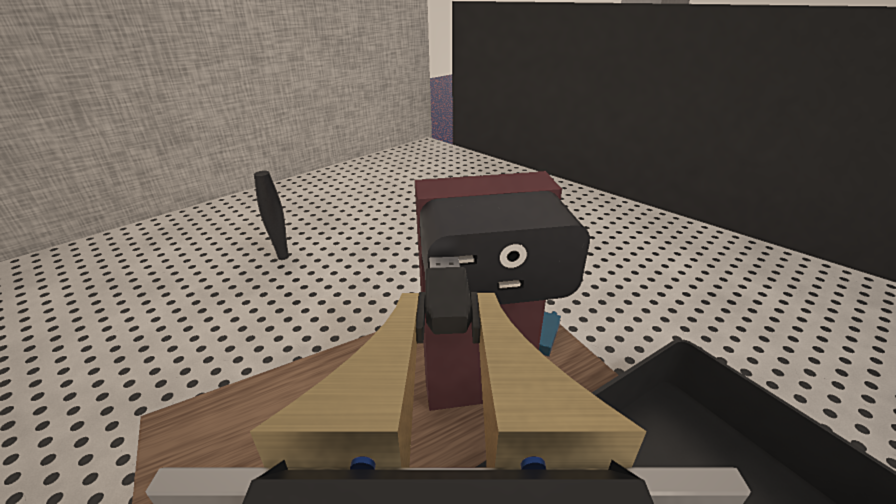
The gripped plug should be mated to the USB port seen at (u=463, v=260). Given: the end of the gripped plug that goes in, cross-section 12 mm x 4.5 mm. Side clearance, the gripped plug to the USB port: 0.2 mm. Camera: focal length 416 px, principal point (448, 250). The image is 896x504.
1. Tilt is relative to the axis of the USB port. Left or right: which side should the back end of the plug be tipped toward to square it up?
Right
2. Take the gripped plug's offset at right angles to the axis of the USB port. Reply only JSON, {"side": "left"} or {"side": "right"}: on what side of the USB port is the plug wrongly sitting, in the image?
{"side": "left"}
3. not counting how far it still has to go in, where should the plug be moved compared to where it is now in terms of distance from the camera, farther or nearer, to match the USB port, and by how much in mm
farther, 4 mm
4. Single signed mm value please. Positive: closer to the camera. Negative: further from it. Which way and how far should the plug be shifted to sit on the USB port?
-4
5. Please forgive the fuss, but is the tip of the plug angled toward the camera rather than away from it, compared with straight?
No
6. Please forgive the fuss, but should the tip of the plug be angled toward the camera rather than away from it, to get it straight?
Yes
